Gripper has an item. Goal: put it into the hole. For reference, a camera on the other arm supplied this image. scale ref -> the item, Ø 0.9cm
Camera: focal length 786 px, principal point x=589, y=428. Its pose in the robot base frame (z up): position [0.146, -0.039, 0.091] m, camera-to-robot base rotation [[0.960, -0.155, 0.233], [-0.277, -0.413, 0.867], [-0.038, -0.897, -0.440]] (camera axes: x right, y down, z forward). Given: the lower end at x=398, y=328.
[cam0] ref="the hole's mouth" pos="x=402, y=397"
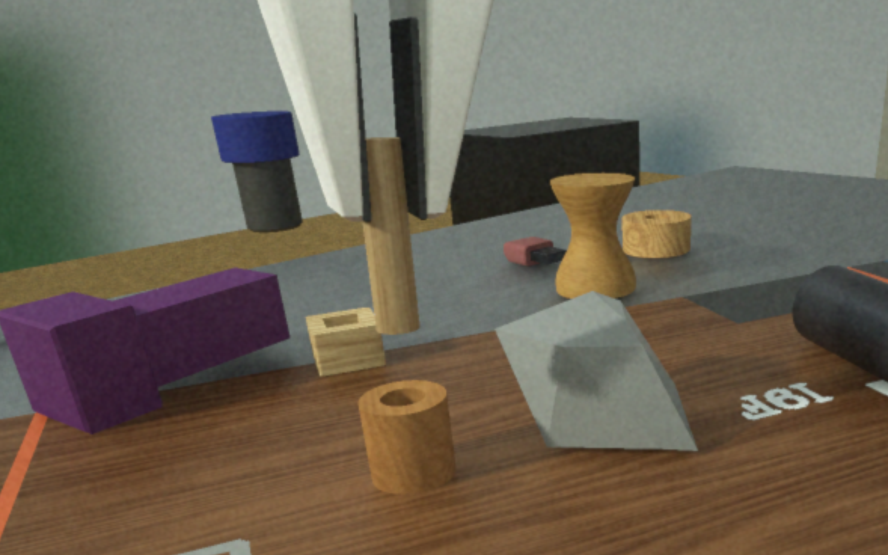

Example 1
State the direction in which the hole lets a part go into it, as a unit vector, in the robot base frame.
[0.00, 0.00, -1.00]
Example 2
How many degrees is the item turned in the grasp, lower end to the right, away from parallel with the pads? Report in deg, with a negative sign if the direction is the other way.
2
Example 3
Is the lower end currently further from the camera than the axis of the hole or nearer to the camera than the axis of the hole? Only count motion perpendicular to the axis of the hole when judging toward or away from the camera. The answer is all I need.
nearer
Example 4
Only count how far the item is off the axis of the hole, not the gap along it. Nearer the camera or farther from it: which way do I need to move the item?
Farther from it.
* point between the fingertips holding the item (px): x=386, y=215
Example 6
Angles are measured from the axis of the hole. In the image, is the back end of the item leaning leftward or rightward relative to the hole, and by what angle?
Rightward, 2°
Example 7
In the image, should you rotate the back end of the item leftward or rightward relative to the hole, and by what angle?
Leftward, 2°
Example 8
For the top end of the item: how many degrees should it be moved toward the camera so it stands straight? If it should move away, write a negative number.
+3°
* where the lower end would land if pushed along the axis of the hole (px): x=410, y=409
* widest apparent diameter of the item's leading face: 44 px
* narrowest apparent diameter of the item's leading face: 11 px
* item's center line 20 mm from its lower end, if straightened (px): x=383, y=232
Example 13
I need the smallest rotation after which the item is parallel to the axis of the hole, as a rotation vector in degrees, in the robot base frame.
[2, -2, 0]
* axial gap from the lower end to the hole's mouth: 19 mm
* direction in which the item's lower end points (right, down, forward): [0.02, 0.92, 0.39]
